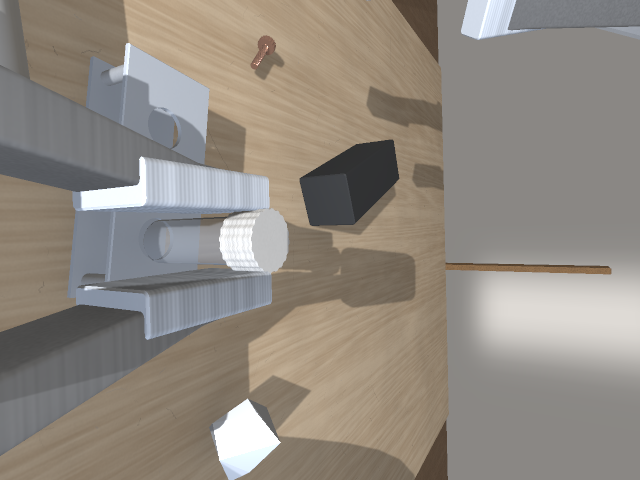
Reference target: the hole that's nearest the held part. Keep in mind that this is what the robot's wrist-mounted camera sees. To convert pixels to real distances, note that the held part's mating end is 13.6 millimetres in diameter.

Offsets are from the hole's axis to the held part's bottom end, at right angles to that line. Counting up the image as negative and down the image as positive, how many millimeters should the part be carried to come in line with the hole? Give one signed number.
-0.8 mm
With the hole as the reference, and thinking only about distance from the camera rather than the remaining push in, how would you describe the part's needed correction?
Further from the camera
